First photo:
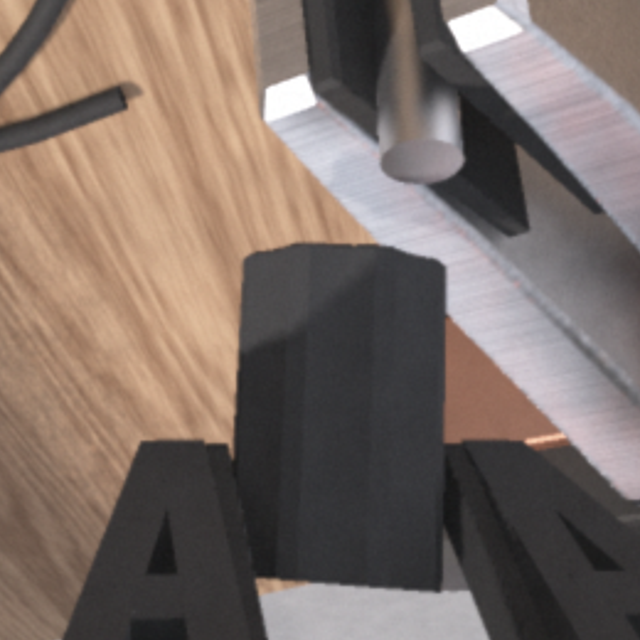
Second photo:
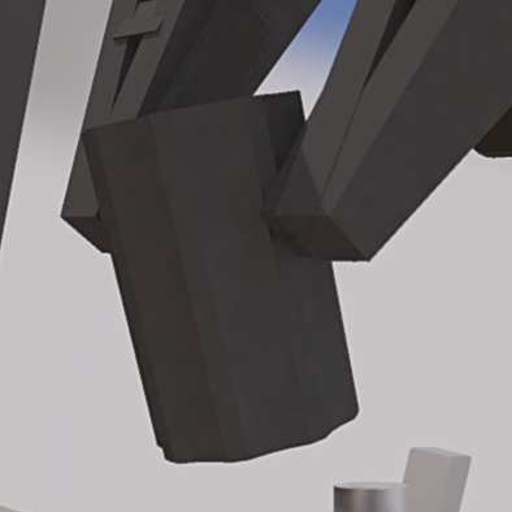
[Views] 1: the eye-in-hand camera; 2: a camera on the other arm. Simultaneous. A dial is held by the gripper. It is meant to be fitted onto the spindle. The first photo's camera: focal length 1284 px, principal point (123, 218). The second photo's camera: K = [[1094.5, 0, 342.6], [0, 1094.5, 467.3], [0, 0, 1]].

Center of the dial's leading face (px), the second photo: (258, 431)
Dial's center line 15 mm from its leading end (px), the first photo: (336, 470)
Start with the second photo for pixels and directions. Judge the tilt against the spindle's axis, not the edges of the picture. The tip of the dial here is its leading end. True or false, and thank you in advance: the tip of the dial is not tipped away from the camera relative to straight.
False
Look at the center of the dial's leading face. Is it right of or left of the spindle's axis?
Left
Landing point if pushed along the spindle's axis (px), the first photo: (342, 216)
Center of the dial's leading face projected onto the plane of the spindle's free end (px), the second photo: (258, 490)
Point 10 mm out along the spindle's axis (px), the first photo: (429, 287)
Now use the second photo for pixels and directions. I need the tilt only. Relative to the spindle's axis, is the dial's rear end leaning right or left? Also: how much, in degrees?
11 degrees left
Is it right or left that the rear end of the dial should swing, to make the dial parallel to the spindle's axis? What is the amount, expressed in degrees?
11 degrees right
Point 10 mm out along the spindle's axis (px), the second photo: (370, 355)
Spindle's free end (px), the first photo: (421, 162)
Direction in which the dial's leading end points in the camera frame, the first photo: [0.08, -0.96, 0.26]
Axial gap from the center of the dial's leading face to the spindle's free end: 4 mm
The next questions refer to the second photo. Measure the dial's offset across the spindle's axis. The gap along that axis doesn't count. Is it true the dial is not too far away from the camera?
Yes
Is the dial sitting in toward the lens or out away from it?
in
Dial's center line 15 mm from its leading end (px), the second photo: (214, 227)
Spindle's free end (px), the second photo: (370, 485)
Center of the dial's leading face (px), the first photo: (343, 266)
